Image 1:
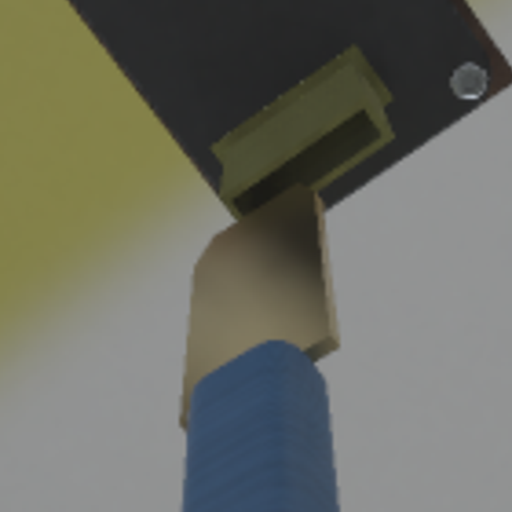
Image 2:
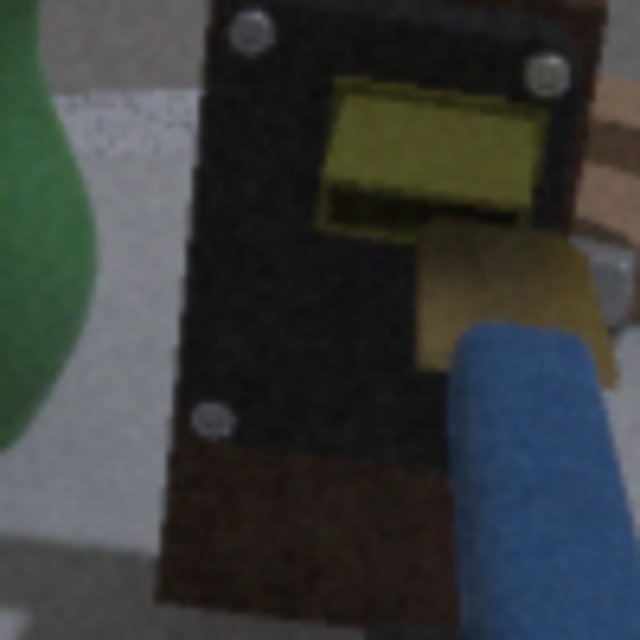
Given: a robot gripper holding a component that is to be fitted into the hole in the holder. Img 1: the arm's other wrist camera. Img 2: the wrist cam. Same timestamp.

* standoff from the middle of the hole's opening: 2.0 mm
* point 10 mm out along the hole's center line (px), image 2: (417, 249)
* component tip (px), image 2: (497, 229)
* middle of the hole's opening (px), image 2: (422, 217)
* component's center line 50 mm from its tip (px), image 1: (258, 390)
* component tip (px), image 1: (257, 212)
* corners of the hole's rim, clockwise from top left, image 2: (330, 185), (519, 212), (514, 249), (325, 223)

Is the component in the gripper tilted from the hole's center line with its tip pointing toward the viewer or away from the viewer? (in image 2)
away

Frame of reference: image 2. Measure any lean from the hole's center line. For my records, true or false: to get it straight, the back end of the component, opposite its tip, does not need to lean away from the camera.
False
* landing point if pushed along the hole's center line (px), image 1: (257, 208)
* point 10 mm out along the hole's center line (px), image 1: (308, 186)
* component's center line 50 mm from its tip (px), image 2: (519, 373)

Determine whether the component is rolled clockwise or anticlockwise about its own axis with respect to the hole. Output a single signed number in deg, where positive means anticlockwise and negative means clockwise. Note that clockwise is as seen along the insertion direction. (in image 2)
-1
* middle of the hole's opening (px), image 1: (306, 168)
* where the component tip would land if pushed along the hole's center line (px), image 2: (498, 222)

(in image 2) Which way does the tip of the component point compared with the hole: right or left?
Left

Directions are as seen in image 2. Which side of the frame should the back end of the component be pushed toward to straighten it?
Left
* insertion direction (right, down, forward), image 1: [0.00, -0.26, 0.97]
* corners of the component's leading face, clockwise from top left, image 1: (212, 236), (298, 182), (302, 187), (216, 241)

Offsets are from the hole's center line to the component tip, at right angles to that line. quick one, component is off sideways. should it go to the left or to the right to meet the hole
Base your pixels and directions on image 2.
to the left

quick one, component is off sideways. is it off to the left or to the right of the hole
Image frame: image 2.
to the right
